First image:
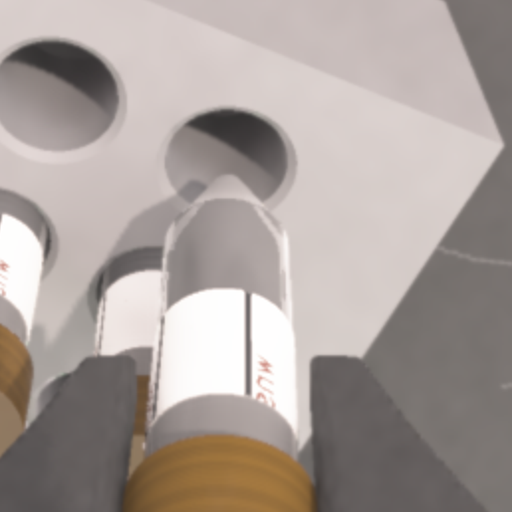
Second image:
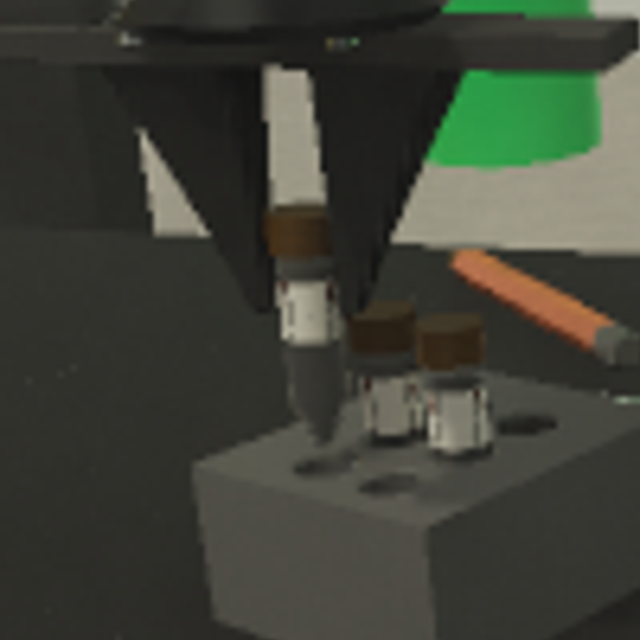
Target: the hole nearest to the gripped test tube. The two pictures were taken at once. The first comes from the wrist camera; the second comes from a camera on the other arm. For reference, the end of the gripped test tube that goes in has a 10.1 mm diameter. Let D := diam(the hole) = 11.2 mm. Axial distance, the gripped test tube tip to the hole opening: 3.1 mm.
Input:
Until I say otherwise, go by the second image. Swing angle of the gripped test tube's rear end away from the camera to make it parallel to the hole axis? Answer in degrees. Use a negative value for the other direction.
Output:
1
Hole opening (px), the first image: (226, 167)
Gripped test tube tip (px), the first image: (228, 186)
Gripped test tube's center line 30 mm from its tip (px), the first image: (221, 439)
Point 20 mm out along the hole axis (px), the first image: (232, 310)
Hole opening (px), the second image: (326, 464)
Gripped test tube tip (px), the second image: (324, 447)
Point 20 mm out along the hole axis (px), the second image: (312, 355)
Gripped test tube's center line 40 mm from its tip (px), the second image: (302, 223)
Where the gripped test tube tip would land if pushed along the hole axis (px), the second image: (326, 464)
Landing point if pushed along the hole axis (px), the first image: (227, 166)
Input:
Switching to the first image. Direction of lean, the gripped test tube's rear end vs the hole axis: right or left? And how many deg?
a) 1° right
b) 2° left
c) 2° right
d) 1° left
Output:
b
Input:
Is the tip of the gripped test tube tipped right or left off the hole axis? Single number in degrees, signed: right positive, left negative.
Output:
2
